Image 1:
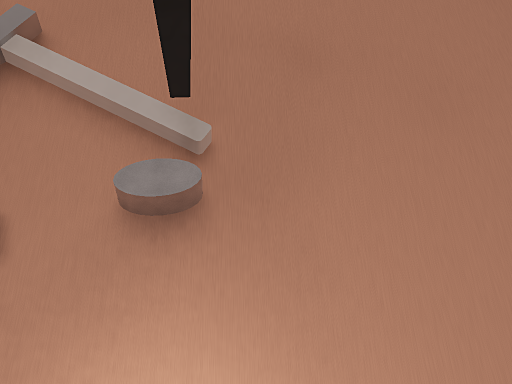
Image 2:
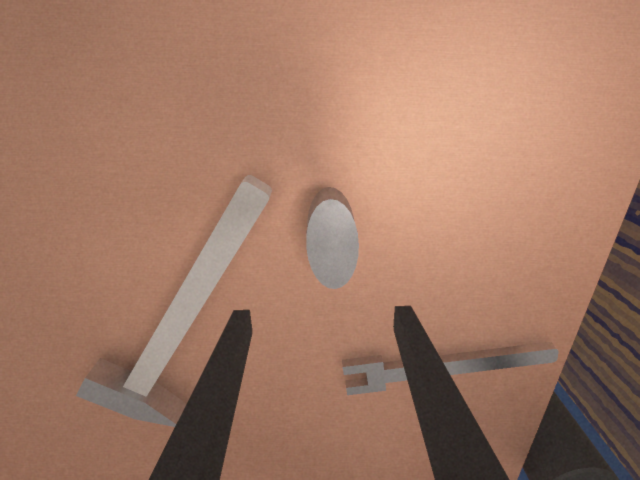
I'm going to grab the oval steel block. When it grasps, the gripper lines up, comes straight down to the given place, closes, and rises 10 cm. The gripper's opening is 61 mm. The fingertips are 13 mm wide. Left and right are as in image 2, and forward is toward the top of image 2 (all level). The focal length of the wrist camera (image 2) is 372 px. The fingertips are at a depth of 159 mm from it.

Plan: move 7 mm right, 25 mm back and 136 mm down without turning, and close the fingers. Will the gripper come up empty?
No

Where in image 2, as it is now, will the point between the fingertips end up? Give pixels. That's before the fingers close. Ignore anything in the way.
(329, 239)

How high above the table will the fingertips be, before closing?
19 mm

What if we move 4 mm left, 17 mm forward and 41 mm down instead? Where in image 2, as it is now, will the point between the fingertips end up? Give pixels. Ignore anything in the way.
(312, 241)

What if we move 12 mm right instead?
(350, 318)
